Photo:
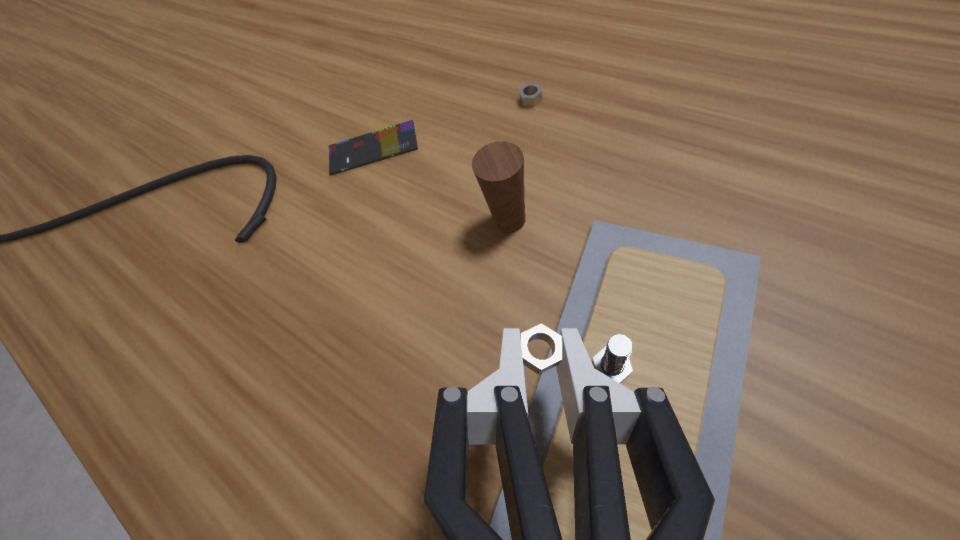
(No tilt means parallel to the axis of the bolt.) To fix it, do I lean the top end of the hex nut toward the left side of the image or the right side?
Left side
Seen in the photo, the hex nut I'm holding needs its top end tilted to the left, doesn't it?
Yes
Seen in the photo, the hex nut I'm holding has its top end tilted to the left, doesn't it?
No
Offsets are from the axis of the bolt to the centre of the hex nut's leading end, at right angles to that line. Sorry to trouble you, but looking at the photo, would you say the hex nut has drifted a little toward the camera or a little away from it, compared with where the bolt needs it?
toward
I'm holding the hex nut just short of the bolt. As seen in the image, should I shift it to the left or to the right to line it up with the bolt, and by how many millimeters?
To the right, 25.4 mm
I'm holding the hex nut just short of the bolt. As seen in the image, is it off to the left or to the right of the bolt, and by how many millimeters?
To the left, 25.4 mm
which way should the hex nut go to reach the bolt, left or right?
right
